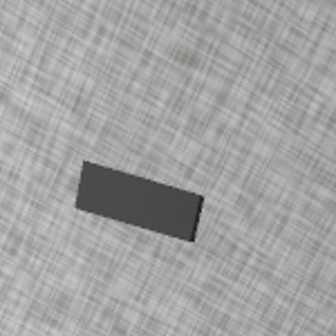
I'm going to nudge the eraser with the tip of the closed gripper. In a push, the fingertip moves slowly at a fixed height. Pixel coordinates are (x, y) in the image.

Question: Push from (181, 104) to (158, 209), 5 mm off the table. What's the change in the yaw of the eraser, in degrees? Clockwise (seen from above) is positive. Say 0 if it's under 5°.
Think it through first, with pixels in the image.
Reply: In the image, it goes mostly down.
The center of mass is at (140, 202).
The push's line passes right of the center of mass.
Pushing down, right of the center of mass, turns it clockwise.
Answer: 38
